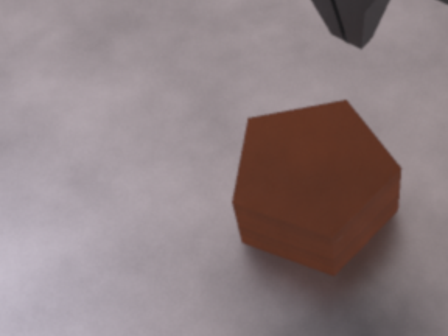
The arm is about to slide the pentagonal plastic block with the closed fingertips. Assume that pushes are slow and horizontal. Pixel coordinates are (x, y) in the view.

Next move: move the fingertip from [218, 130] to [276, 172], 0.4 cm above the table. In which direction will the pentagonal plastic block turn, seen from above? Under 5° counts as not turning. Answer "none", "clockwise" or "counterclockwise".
none
